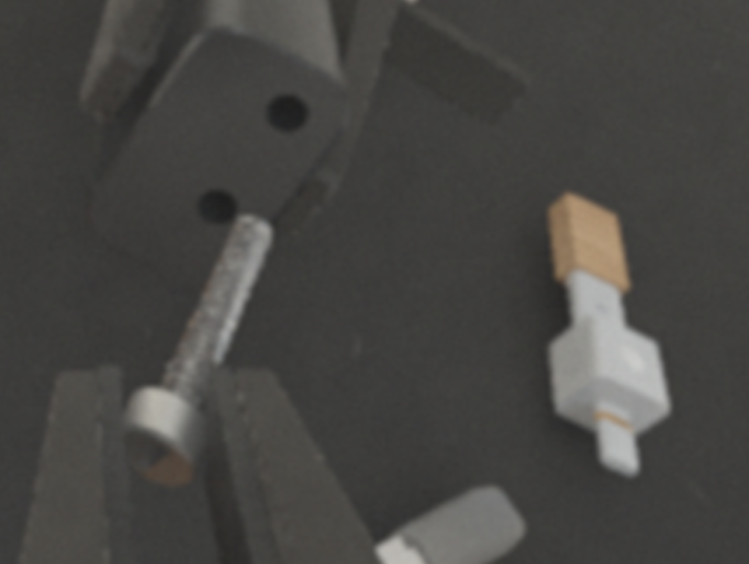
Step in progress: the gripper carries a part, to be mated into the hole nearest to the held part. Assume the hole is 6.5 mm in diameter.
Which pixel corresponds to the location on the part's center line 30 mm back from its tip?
[168, 425]
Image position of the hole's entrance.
[287, 113]
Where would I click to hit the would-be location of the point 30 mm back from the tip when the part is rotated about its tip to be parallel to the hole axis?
[255, 394]
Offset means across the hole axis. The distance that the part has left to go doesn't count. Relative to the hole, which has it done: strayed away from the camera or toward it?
away
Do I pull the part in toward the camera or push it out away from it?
Pull it in toward the camera, 2.0 mm.
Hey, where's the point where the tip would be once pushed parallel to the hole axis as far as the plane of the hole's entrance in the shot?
[253, 125]
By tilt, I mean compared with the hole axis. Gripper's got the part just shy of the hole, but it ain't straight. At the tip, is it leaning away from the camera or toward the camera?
Toward
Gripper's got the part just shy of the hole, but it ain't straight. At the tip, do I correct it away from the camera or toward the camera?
Away
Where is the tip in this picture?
[254, 230]
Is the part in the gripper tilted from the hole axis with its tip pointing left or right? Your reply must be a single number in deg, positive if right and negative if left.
18.6
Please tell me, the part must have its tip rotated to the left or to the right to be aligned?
To the left.
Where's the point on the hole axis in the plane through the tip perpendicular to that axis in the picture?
[294, 217]
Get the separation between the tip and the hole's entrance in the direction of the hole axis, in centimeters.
2.90 cm
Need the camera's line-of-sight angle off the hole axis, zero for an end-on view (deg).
26.9°
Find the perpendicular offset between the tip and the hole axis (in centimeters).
0.55 cm
